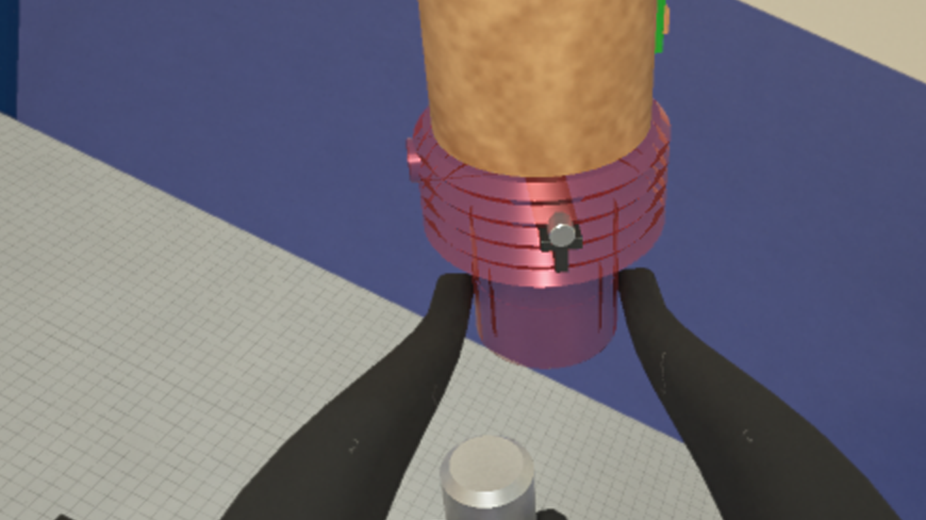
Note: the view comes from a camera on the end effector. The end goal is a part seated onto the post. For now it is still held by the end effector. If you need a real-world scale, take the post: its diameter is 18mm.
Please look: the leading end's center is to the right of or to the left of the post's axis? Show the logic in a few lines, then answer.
Leading end at (546, 321), post at (486, 463)
Gap along the axis ≈ 34.5 mm
Pushed straight on, it lands at (550, 459)
Its miss has a component of 64.3 px to the right
Scale that way ≈ 5.3 px/mm
Offset = 64.3 / 5.3 = 12.1 mm
Final answer: Right

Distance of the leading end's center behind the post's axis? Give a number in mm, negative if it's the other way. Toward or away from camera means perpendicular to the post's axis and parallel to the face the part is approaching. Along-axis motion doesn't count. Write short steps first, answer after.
Leading end at (546, 321), post at (486, 463)
Gap along the axis ≈ 34.5 mm
Pushed straight on, it lands at (550, 459)
Its miss has a component of 0.1 px away from the viewer
Scale that way ≈ 4.05 px/mm
Offset = 0.1 / 4.05 = 0.0 mm
Final answer: 0.0

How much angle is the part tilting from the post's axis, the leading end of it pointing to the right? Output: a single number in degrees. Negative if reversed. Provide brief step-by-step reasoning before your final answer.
Leading end at (546, 321)
50 mm back along its center line: (539, 43)
If it were straight, that would be at (539, 43)
The difference has a component of 0.0 px to the left
At about 7.4 px/mm, that's 0.0 / 7.4 = 0.0 mm
Its tail end leans asin(0.0 / 50) = 0° that way
Final answer: 0
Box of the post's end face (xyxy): [449, 435, 523, 492]
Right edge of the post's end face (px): (523, 460)
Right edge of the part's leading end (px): (616, 317)
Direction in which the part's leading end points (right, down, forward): [0.04, 0.77, 0.64]
